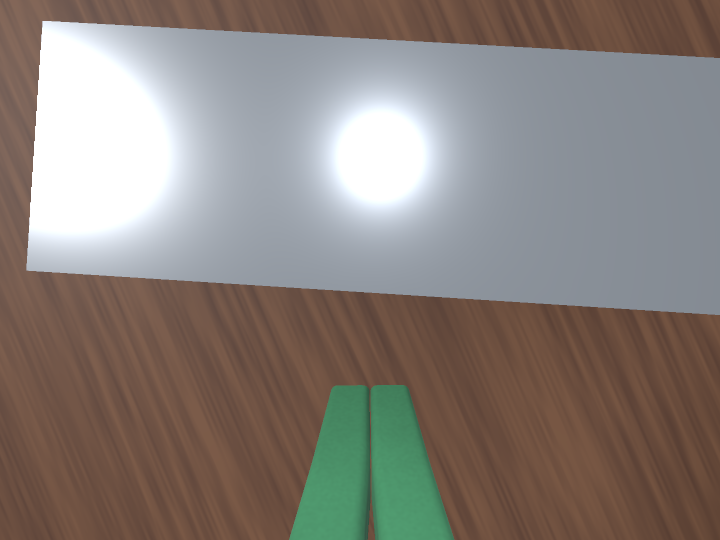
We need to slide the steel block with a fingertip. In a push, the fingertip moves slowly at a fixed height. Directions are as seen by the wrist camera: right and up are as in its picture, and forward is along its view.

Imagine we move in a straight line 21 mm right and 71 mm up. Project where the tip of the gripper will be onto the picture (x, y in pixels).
(474, 50)

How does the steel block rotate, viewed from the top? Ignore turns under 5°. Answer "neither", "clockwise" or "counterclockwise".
counterclockwise

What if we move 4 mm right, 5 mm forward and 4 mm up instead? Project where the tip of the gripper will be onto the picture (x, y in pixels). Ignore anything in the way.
(390, 384)
